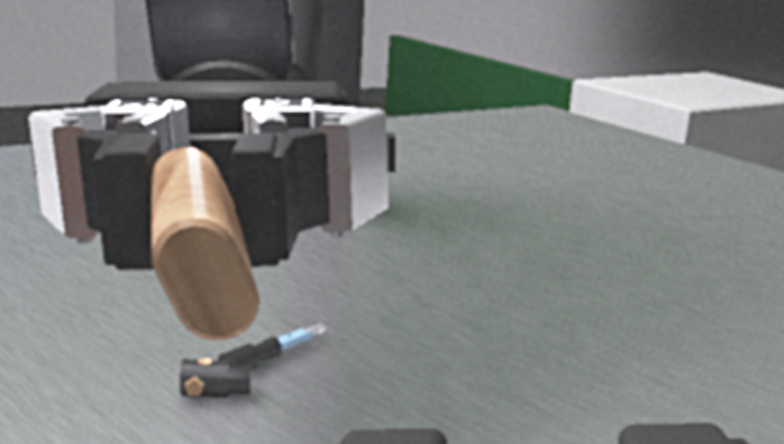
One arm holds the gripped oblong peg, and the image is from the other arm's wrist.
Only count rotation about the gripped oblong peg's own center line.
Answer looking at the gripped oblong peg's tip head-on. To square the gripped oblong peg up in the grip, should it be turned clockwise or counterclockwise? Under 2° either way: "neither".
Clockwise
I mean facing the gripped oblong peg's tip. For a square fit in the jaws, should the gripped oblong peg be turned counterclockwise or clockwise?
Clockwise
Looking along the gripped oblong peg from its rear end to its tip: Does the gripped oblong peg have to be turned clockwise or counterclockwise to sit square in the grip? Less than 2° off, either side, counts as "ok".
Counterclockwise
